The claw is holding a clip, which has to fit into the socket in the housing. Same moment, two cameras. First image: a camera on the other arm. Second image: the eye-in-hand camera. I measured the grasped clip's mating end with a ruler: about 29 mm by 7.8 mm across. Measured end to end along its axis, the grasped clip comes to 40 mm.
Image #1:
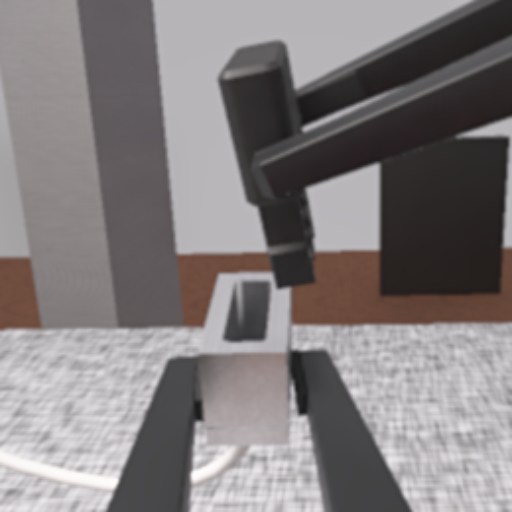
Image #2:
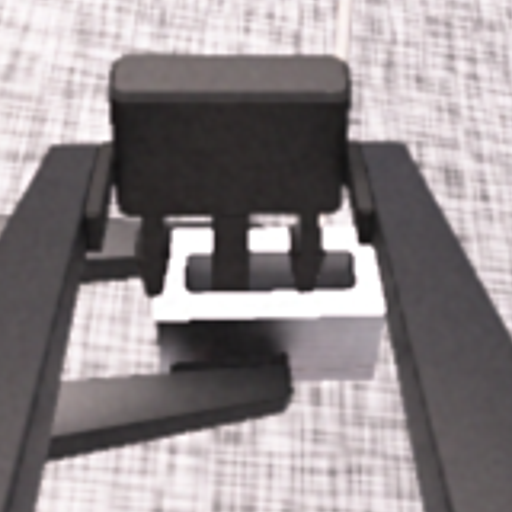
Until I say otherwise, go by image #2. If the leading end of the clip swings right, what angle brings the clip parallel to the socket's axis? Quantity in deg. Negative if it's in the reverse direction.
0
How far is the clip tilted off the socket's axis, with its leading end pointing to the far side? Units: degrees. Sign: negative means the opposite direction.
-10
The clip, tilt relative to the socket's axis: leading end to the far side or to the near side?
near side
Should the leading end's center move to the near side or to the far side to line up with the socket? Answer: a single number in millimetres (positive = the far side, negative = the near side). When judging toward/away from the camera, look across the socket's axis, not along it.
11
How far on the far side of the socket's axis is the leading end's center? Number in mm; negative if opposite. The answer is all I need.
-11
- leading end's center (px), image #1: (297, 259)
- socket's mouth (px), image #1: (249, 308)
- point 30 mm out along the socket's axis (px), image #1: (241, 177)
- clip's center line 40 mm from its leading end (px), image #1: (254, 55)
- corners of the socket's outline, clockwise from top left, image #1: (235, 280), (272, 280), (266, 341), (221, 342)
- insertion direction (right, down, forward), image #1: [0.01, 0.87, 0.49]
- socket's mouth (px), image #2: (270, 271)
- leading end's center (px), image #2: (230, 278)
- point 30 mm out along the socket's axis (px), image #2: (276, 162)
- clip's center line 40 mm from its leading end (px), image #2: (231, 73)
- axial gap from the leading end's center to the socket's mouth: 15 mm
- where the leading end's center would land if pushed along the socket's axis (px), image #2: (230, 327)
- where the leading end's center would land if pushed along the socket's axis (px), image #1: (298, 322)
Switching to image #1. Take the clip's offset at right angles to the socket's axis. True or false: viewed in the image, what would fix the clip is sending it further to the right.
False
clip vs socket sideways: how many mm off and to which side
11 mm, right
